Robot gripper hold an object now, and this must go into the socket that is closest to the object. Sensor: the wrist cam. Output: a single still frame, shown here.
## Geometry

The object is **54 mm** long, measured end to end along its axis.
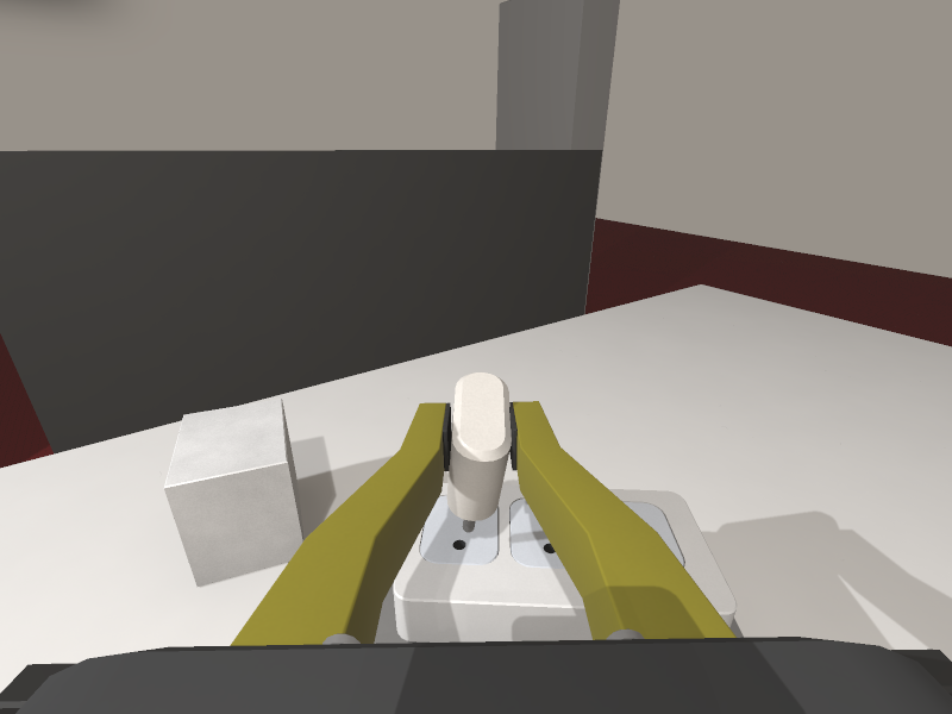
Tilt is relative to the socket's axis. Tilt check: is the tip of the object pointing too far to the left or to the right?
left
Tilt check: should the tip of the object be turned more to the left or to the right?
right
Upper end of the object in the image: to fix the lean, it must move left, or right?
left
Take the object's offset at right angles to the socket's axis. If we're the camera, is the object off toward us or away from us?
toward us
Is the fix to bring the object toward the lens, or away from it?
Away from the lens, 3.6 mm.
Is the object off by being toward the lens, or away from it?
Toward the lens, 3.6 mm.
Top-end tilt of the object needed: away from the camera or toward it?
The top end needs tilting 16.9° away from the camera.
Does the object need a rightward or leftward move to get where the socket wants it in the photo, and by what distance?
Leftward, 3.0 mm
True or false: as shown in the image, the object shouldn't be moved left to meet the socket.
False
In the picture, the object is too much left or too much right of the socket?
Too much right
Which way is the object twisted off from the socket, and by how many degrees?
Counterclockwise, 2.6°
